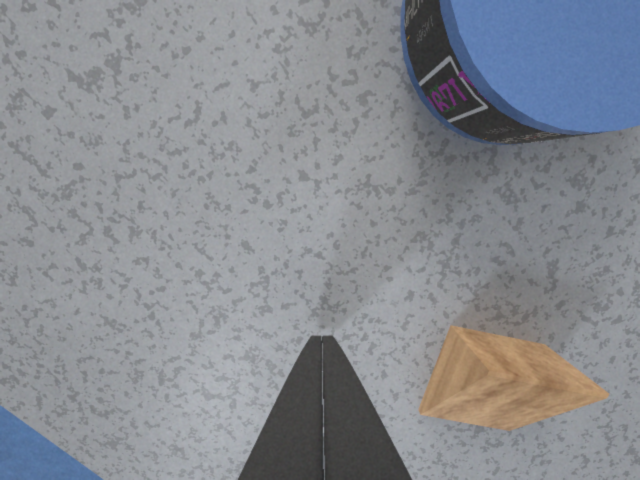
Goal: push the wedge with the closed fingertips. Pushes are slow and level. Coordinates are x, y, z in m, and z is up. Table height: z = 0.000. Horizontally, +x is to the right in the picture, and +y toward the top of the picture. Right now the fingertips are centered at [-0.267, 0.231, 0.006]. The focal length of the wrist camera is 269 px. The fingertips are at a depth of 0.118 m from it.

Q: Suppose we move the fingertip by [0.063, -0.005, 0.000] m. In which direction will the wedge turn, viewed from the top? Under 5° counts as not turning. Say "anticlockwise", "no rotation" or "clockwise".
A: clockwise
